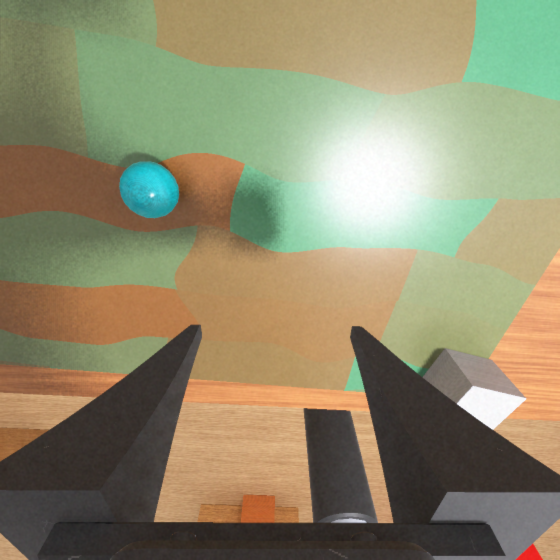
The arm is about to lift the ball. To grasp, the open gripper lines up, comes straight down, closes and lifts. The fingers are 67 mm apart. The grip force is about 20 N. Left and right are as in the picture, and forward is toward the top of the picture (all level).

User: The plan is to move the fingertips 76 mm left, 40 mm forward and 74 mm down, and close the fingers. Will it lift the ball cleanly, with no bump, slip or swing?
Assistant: Yes

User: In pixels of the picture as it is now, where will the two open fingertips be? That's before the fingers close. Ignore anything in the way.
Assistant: (97, 199) and (207, 201)

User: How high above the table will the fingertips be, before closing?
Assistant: 19 mm

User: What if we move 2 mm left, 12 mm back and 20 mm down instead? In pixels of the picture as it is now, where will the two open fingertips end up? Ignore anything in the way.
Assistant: (210, 324) and (336, 325)

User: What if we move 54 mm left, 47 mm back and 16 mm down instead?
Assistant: (126, 375) and (242, 376)
